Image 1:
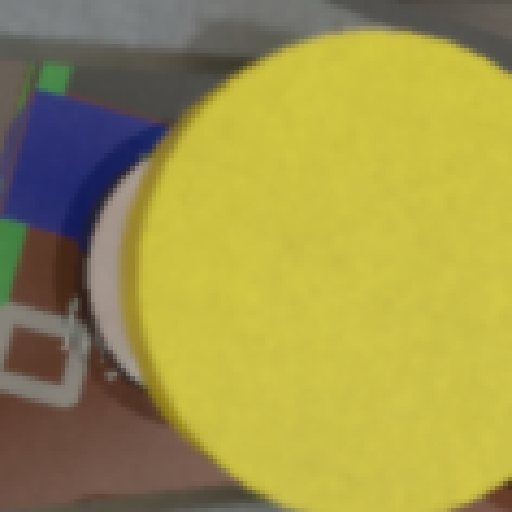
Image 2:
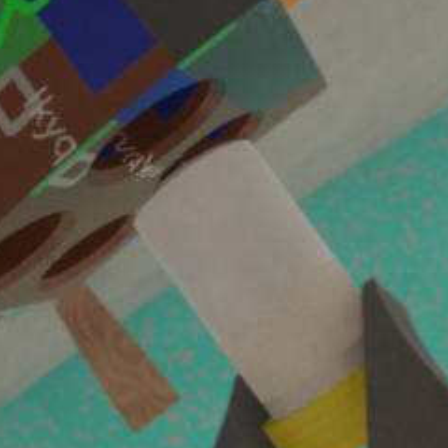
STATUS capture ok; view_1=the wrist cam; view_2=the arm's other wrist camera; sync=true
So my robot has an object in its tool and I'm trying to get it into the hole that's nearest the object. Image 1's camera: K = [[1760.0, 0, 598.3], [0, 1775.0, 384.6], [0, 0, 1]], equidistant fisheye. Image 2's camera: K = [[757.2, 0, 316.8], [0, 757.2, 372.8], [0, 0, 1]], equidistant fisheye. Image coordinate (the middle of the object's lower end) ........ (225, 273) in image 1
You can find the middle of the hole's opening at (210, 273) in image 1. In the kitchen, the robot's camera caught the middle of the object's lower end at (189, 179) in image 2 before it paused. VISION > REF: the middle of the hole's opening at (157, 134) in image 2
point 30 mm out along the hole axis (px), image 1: (281, 272)
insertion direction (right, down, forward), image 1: [-0.39, -0.06, 0.92]
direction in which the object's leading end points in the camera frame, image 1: [-0.38, -0.07, 0.92]
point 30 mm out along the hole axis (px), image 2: (261, 275)
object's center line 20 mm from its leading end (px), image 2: (259, 276)
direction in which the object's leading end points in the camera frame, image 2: [-0.58, -0.81, -0.09]
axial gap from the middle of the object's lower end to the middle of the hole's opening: 10 mm
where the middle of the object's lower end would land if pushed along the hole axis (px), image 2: (155, 134)
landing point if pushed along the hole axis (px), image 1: (205, 273)
